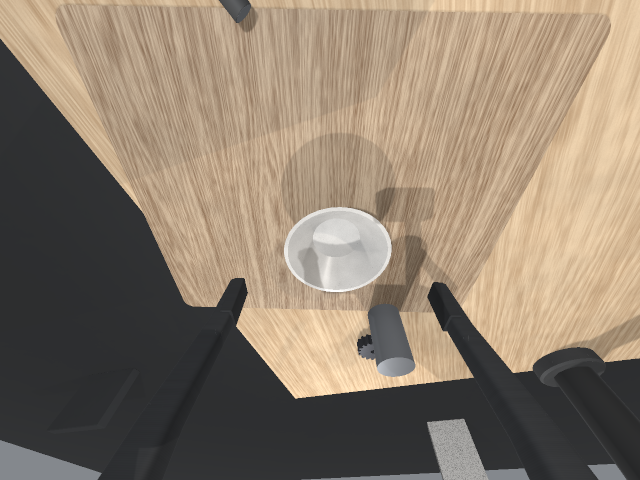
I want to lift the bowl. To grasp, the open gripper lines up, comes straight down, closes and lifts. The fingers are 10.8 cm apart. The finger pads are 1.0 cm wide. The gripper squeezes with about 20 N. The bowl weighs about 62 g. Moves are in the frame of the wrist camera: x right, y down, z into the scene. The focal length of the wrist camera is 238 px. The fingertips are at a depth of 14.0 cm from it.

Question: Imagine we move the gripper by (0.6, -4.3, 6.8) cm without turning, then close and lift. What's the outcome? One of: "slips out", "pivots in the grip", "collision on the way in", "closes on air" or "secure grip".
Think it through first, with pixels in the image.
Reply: Open fingertips: (277, 221) and (401, 224)
Their height above the table: 3.7 cm
Way in: clear.
Between the pads: nothing. They close 0.5 cm short of it.
Answer: closes on air
